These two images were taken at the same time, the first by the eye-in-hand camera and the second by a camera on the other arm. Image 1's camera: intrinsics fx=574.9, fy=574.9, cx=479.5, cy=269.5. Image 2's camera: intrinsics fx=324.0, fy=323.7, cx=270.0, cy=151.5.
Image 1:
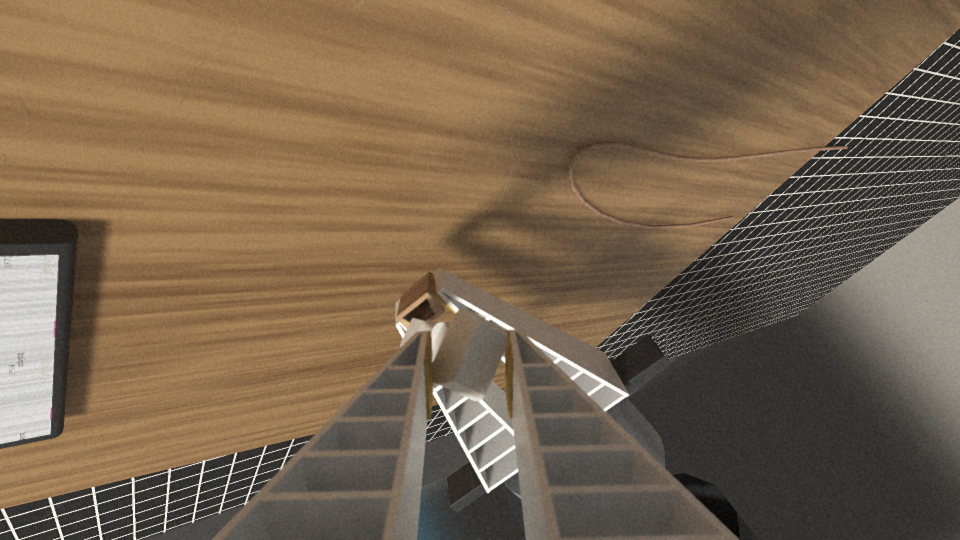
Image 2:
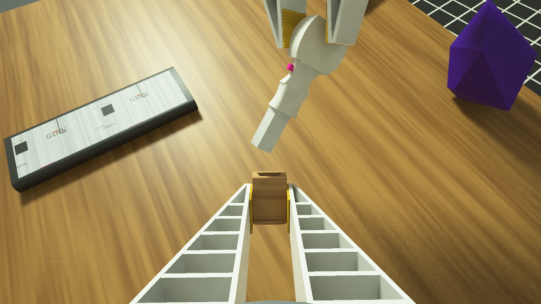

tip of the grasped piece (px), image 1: (412, 334)
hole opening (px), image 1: (420, 314)
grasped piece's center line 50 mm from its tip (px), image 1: (465, 353)
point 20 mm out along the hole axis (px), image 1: (417, 338)
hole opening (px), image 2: (269, 173)
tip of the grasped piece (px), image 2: (262, 148)
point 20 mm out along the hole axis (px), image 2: (268, 132)
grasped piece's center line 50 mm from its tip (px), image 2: (315, 49)
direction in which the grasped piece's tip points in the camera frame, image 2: [-0.47, 0.86, 0.18]
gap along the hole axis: 12 mm
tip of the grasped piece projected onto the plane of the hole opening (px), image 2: (262, 174)
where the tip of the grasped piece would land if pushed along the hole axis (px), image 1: (414, 320)

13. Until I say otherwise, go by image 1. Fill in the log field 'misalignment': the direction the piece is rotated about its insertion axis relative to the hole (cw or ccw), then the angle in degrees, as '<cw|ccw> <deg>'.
ccw 19

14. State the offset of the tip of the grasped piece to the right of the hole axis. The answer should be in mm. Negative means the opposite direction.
-2

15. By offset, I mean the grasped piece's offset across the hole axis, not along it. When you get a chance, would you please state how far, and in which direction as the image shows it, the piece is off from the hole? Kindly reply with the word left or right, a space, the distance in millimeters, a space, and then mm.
left 2 mm

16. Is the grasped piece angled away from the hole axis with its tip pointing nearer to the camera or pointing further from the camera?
further

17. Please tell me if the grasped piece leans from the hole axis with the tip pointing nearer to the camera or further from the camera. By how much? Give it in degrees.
further, 23°

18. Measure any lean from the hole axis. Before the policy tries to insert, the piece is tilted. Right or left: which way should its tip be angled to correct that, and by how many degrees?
Right, 18 degrees

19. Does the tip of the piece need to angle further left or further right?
Further right

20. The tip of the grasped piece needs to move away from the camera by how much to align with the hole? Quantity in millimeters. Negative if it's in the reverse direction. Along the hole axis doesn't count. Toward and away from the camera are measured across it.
-3
